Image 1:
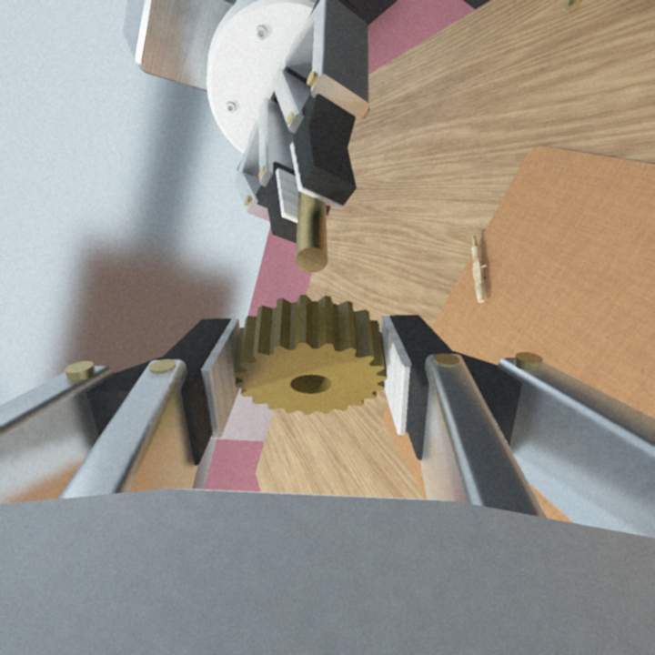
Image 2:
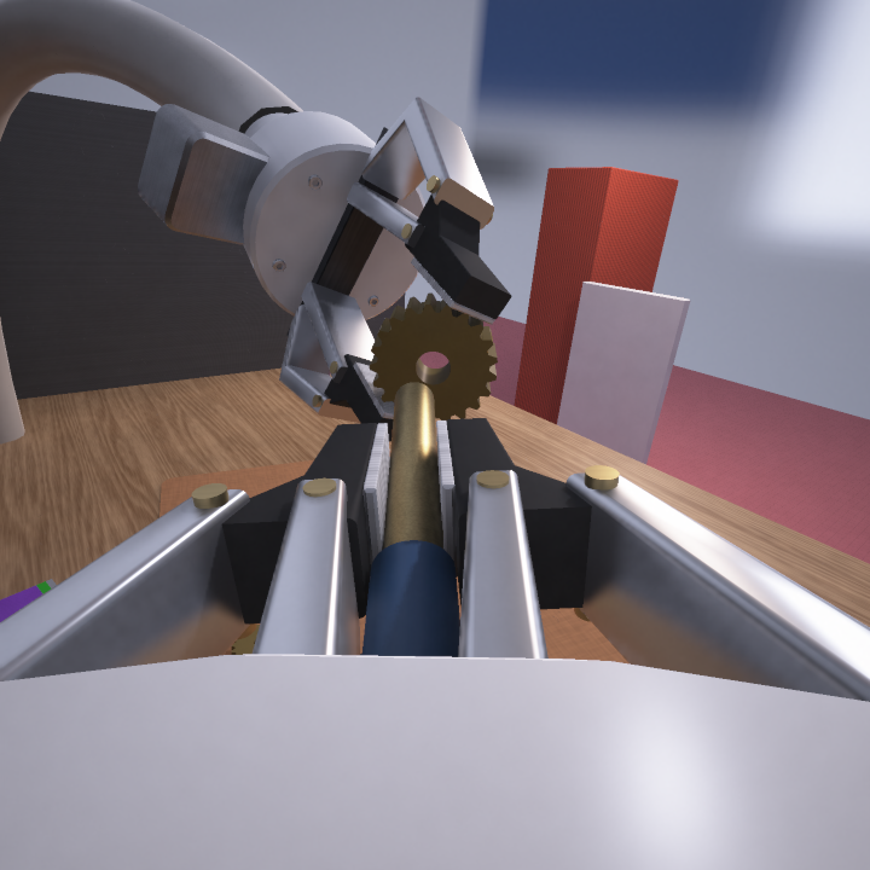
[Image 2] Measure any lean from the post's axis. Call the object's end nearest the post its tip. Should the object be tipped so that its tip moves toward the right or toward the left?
Its tip should move toward the right.
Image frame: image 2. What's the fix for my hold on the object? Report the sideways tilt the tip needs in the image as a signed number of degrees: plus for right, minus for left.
4°
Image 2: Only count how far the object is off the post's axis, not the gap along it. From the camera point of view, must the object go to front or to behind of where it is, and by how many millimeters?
To front, 3.0 mm
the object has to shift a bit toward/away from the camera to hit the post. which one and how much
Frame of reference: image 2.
toward, 3.0 mm
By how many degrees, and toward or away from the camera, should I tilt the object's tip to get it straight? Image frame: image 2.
2 degrees, away from the camera.
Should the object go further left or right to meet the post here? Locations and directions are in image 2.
left
